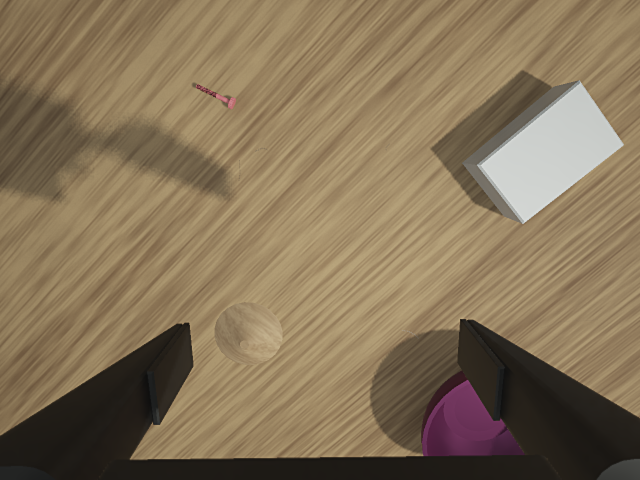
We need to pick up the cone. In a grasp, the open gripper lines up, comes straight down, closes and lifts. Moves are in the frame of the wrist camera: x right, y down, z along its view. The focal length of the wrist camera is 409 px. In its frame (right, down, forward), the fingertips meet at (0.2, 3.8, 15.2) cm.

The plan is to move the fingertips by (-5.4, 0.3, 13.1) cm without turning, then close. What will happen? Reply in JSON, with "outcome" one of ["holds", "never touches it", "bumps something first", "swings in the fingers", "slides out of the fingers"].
{"outcome": "never touches it"}

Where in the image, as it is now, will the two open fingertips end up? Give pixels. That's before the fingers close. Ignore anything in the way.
(172, 300) and (315, 298)

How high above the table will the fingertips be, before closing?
1.0 cm

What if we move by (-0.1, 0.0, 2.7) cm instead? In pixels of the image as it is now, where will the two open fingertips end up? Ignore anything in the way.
(209, 328) and (435, 325)

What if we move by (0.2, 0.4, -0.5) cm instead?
(193, 360) and (468, 356)

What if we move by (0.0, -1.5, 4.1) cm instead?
(218, 289) and (429, 286)

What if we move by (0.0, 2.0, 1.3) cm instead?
(202, 386) and (447, 383)

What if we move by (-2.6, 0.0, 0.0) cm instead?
(121, 344) and (387, 340)

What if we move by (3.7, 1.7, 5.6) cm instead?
(298, 350) and (492, 347)

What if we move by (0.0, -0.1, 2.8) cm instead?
(211, 326) and (436, 323)

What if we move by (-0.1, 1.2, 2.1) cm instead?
(206, 361) and (440, 357)
